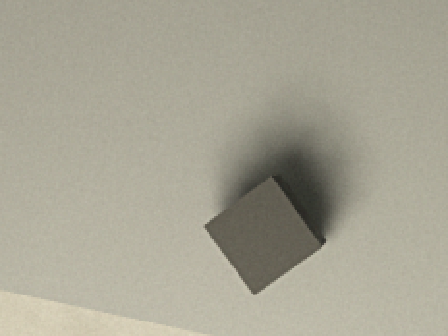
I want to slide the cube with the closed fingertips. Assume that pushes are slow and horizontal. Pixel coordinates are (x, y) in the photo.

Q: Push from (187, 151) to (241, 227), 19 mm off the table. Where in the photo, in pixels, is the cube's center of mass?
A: (267, 233)

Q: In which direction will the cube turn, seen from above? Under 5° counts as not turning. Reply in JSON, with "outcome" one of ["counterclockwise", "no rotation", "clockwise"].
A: {"outcome": "counterclockwise"}
